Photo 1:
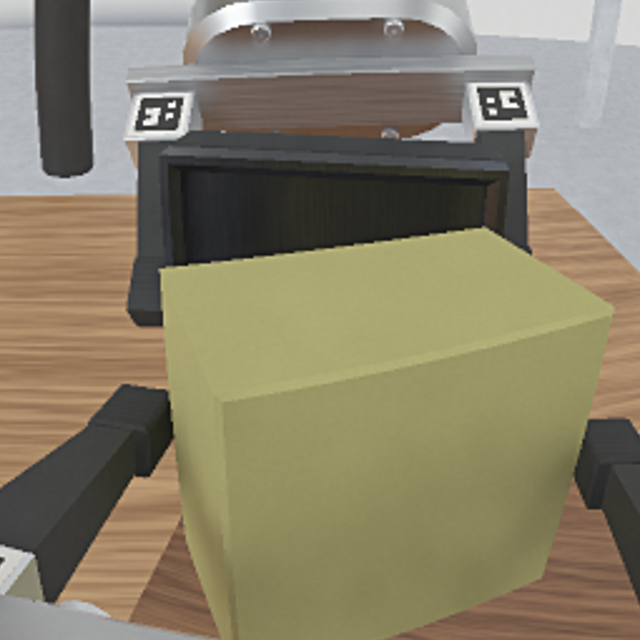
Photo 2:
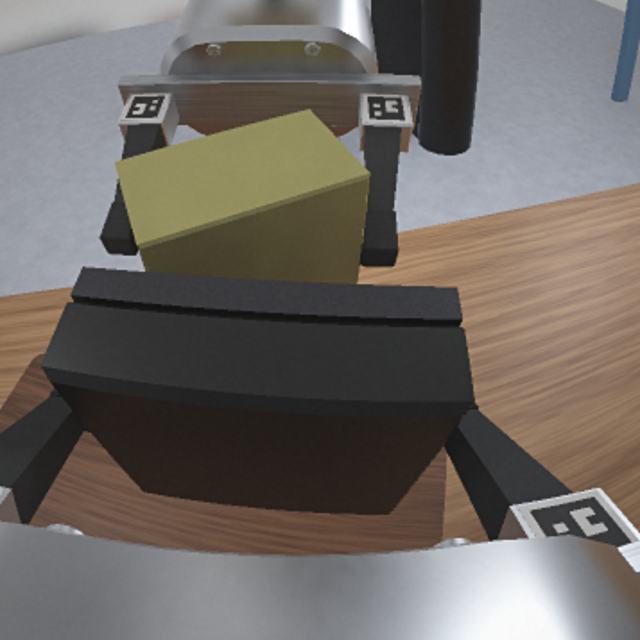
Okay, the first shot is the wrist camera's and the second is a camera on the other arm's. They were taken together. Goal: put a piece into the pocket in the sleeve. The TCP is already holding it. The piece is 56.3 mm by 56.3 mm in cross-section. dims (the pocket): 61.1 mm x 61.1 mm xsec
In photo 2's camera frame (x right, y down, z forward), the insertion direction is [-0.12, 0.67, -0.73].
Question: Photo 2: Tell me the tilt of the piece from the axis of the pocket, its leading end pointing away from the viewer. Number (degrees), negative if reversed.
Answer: -4
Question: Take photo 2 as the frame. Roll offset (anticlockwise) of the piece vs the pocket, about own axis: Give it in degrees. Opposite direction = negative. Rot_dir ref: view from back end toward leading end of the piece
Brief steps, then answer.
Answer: Across its leading end, its midline runs from (167, 323) to (360, 256)
Matched to the pocket, that would run from (166, 322) to (360, 257)
So it's rolled about 1° clockwise
So: -1
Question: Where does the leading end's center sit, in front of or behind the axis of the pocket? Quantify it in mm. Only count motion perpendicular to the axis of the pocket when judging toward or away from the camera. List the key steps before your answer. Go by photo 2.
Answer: Photo 2: leading end at (267, 289), pocket at (269, 374)
Photo 1: leading end at (329, 392), pocket at (326, 322)
Let g be the gap along the axis, d the offset away from photo 2's camera, and s the offset to the right in photo 2
s ≈ -3.0 mm
In photo 2 it looks 21.9 mm out along the axis: 0.88 g - 0.48 d - 0.01 s = 21.9
In photo 1 it looks 12.1 mm out along the axis: 0.48 g + 0.84 d + 0.24 s = 12.1
Solving: g = 25.3 mm, d = 0.8 mm
So: 0.8 mm behind
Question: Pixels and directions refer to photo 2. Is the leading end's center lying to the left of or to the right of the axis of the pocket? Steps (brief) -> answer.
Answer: Leading end at (267, 289), pocket at (269, 374)
Gap along the axis ≈ 25.2 mm
Pushed straight in, it lands at (256, 374)
Its miss has a component of 13.4 px to the left
Scale that way ≈ 4.39 px/mm
Offset = 13.4 / 4.39 = 3.1 mm
So: left
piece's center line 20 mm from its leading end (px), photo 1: (379, 459)
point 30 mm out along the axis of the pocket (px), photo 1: (308, 404)
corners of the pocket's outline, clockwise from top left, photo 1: (177, 173), (488, 189), (458, 444), (194, 424)
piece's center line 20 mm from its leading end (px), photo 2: (241, 239)
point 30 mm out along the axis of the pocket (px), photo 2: (281, 275)
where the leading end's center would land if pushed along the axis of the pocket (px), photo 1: (341, 324)
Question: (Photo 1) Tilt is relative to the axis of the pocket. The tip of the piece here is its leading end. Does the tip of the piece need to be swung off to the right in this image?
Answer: Yes.
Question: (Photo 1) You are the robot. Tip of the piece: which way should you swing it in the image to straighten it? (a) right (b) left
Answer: a
